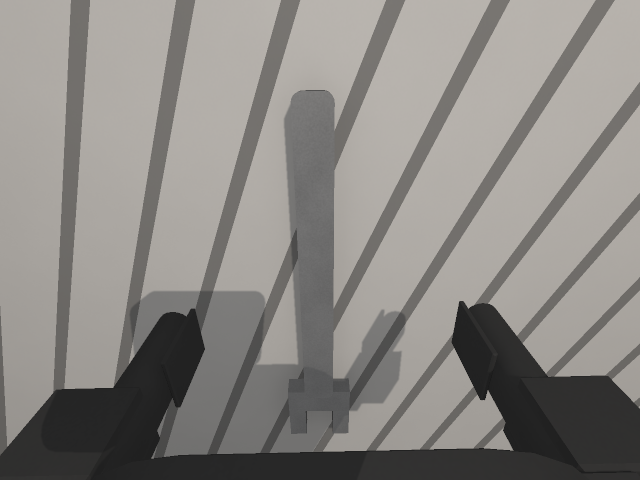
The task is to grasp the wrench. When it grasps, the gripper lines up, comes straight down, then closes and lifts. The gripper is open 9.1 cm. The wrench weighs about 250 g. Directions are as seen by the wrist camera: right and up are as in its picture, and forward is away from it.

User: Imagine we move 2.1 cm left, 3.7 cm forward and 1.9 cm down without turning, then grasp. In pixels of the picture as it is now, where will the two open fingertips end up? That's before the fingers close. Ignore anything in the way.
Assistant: (184, 348) and (376, 343)

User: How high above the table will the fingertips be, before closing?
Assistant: 2.0 cm

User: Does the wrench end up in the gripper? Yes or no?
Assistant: No

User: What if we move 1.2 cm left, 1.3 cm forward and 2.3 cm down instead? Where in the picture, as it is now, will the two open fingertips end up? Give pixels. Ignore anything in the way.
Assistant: (183, 377) and (411, 371)

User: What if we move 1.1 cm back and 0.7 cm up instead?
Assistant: (188, 317) and (468, 309)

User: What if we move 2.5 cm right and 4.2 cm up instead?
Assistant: (268, 211) and (523, 203)

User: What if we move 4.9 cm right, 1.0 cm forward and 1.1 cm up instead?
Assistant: (334, 293) and (570, 286)

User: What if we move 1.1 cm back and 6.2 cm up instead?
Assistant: (187, 148) and (469, 139)

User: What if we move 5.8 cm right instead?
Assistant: (361, 329) and (617, 322)

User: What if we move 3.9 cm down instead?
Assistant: (200, 436) and (454, 430)

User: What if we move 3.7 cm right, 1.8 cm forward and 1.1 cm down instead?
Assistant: (306, 344) and (528, 338)
